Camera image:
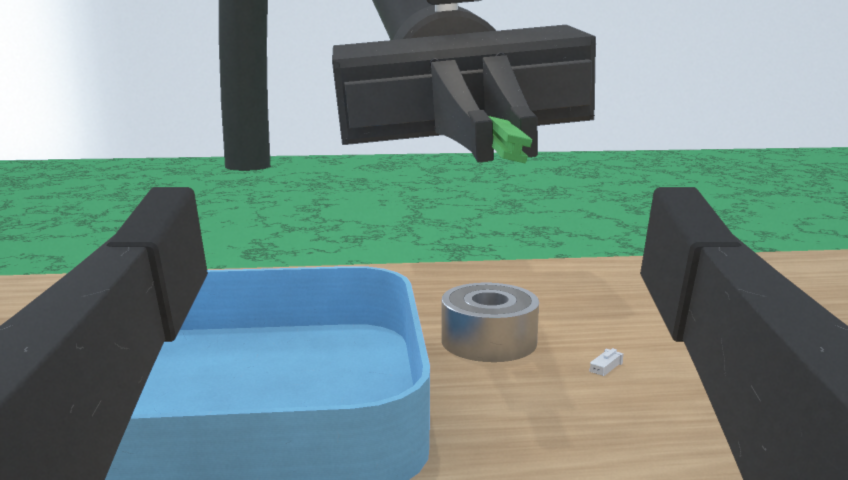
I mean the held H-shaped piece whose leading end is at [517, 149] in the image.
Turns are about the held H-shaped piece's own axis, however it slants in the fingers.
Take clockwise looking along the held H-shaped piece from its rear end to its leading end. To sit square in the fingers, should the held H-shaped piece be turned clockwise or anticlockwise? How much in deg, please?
clockwise, 18°
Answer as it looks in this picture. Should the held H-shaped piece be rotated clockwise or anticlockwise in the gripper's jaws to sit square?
anticlockwise
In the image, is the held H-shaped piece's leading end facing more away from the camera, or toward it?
toward
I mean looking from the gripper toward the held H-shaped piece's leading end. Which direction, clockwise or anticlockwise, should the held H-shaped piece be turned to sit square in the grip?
clockwise
